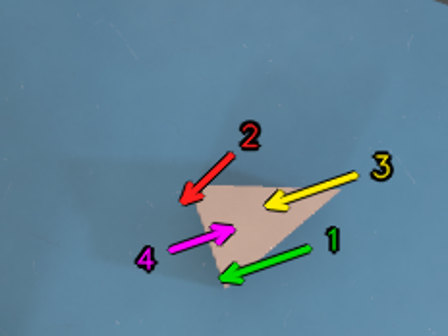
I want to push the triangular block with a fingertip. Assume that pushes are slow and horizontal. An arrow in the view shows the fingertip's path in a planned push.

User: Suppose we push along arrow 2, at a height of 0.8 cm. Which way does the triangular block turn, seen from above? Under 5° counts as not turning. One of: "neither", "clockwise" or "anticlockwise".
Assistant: anticlockwise
